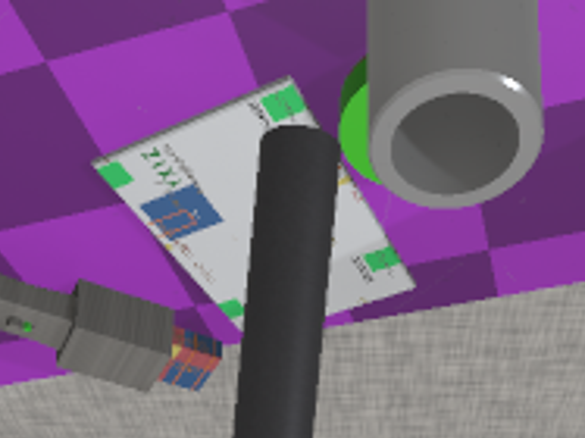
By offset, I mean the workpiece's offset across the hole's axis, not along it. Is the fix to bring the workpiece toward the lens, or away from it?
Away from the lens, 3 mm.
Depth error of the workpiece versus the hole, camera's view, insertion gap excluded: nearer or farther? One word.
nearer
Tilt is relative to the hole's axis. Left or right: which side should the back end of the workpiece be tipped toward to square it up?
Right
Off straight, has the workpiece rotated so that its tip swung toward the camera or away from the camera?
Toward the camera
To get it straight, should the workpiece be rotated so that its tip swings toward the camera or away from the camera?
Away from the camera
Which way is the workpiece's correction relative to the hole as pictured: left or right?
Right
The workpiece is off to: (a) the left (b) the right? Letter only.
a
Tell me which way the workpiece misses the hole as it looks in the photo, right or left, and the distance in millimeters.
Left, 17 millimeters
